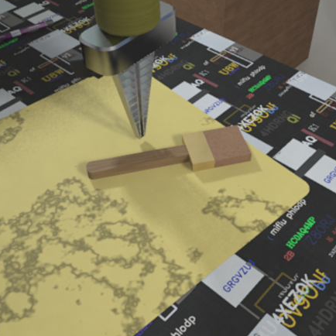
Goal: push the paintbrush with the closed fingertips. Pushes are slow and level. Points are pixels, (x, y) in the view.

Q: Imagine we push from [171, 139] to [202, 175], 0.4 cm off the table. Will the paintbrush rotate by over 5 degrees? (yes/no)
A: yes
